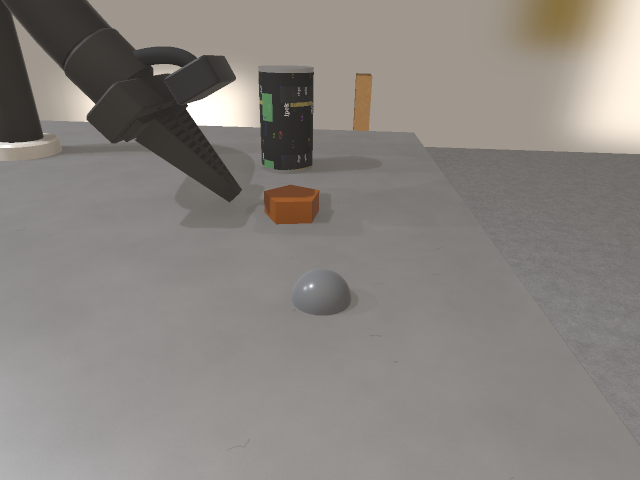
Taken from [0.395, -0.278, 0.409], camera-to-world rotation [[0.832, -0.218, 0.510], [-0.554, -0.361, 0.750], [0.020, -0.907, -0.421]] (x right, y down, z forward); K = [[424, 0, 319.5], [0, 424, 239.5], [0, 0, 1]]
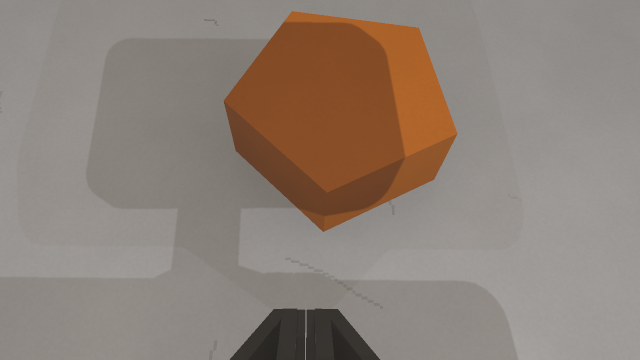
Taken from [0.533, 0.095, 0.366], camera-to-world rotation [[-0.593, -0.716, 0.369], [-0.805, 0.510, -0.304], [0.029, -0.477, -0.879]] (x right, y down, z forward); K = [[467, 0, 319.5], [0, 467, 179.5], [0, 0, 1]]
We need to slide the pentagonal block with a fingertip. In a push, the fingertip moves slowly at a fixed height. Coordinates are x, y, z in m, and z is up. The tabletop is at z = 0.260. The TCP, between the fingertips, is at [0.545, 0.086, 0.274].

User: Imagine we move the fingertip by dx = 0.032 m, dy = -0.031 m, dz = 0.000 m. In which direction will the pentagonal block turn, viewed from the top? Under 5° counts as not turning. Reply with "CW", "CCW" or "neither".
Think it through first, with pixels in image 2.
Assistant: The push goes from [305, 341] to [335, 145].
In image 2, it goes mostly up.
The center of mass is at [340, 114]. Projected to the push's height, it's at [341, 106].
The push's line passes through the center of mass.
Pushing up, through the center of mass, slides it with almost no turn.
Answer: neither

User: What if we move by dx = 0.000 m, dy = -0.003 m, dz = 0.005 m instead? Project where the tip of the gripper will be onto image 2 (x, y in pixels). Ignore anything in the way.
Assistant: [318, 327]
